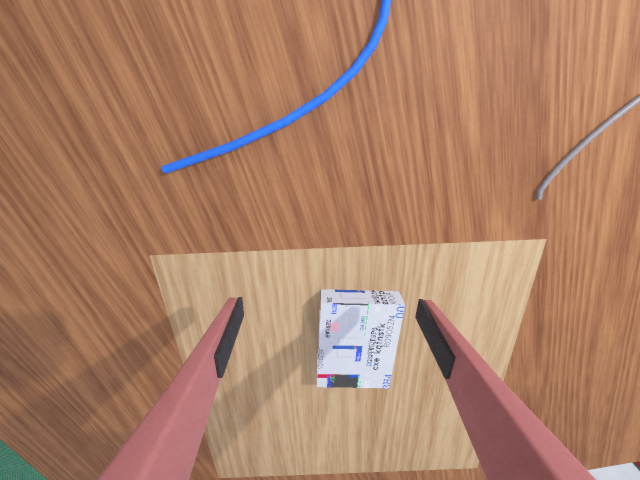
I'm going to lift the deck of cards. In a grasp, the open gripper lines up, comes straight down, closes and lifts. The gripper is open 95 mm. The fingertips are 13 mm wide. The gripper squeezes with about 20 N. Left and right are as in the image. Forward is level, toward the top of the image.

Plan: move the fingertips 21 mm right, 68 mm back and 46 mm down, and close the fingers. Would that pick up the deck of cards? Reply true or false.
true

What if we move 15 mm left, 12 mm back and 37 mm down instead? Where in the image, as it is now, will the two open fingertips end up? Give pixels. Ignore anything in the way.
(236, 286) and (375, 288)

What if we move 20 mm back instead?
(247, 334) and (412, 335)

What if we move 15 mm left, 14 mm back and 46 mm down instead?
(238, 281) and (371, 283)

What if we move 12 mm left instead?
(220, 306) and (394, 308)
